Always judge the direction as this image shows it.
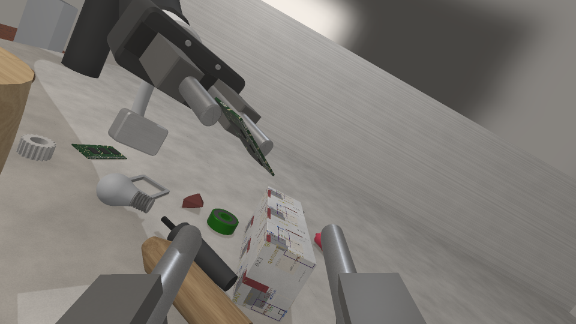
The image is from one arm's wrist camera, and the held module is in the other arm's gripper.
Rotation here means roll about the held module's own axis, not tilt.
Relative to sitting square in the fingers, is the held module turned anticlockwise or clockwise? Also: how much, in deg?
21.0° clockwise
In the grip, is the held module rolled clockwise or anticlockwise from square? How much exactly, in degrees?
21.0° clockwise
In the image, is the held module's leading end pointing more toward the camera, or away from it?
toward
